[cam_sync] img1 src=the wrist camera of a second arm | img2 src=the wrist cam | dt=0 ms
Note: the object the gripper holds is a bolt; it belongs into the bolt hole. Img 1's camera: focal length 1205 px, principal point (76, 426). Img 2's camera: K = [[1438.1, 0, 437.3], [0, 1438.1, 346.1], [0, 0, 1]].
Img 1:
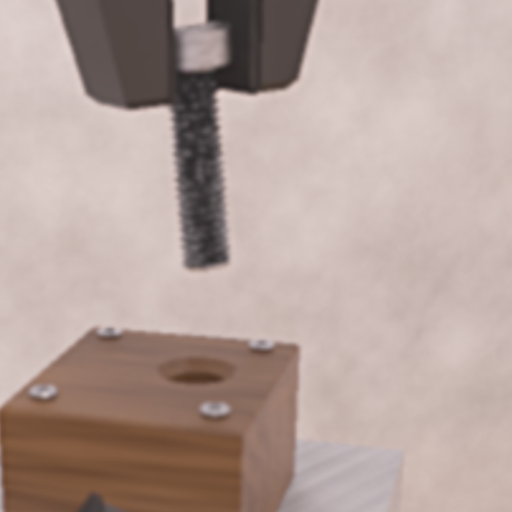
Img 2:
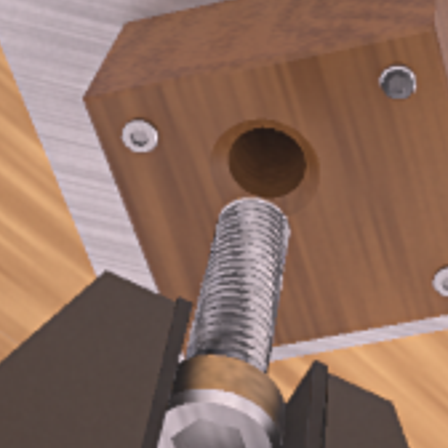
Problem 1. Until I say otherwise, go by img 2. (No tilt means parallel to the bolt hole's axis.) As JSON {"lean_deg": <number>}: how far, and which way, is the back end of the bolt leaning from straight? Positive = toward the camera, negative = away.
{"lean_deg": -5}

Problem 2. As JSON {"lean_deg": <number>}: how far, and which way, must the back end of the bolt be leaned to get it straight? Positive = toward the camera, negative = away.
{"lean_deg": 5}

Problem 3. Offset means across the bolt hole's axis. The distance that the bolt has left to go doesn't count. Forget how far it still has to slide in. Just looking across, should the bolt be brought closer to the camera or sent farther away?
farther away

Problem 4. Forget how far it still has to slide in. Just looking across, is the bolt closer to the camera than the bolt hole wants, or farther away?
closer

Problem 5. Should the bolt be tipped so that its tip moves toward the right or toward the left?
Its tip should move toward the right.
